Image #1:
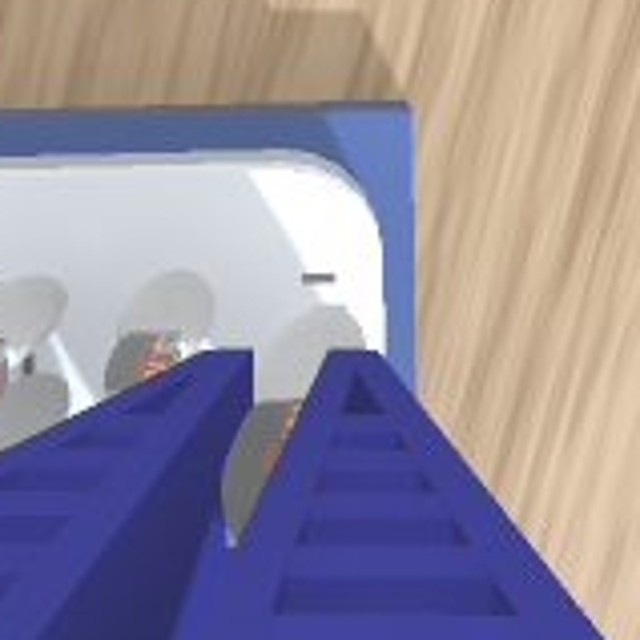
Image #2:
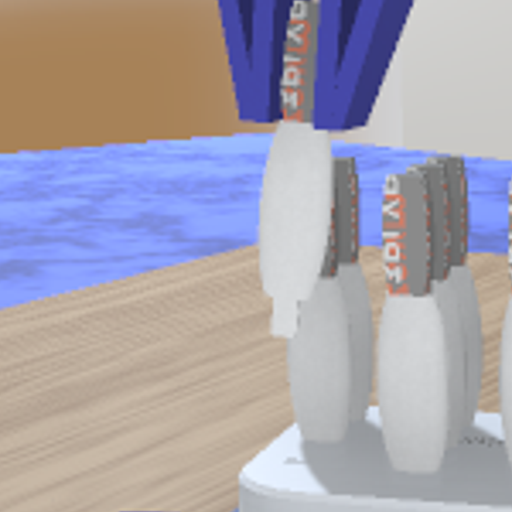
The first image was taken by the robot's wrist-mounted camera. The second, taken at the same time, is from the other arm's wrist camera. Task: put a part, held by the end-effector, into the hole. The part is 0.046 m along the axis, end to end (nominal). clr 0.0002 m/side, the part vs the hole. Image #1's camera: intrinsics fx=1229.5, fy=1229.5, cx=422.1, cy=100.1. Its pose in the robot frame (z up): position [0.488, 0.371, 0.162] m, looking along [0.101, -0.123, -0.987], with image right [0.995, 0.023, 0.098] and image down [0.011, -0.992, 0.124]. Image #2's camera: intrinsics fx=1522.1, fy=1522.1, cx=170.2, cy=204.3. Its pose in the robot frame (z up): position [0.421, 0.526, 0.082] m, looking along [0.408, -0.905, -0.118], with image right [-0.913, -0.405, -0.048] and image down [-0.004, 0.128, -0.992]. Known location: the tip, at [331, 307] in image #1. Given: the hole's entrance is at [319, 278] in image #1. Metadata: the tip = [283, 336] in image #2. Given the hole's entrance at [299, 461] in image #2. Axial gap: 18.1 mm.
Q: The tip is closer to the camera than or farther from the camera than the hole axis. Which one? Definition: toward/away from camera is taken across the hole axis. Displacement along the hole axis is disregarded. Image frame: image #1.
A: Closer
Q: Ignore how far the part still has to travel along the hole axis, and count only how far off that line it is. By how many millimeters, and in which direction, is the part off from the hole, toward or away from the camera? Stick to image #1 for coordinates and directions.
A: 1.8 mm toward the camera
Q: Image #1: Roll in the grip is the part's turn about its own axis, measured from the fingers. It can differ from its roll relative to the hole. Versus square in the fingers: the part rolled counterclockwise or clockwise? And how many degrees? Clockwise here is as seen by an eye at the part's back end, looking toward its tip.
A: Hard to tell from this view: probably between 22.0° clockwise and 11.0° counterclockwise. I'd look again from closer, or from another side.
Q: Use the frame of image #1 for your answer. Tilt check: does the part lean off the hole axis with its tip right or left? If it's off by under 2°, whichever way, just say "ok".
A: Right
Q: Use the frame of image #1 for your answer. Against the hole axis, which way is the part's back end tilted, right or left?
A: Left
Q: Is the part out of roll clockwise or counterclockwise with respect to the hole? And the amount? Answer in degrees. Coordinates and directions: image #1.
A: Hard to tell from this view: probably between 14.0° clockwise and 19.0° counterclockwise. A closer look or another angle would help.
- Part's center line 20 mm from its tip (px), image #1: [306, 378]
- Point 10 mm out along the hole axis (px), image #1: [320, 302]
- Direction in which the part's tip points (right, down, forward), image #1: [0.03, -0.14, 0.99]
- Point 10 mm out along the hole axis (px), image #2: [296, 391]
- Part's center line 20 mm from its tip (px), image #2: [297, 192]
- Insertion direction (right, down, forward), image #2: [0.05, 0.99, 0.12]
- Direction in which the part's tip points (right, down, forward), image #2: [-0.08, 0.99, 0.15]
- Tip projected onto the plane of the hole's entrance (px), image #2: [288, 464]
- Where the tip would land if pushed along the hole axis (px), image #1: [327, 262]
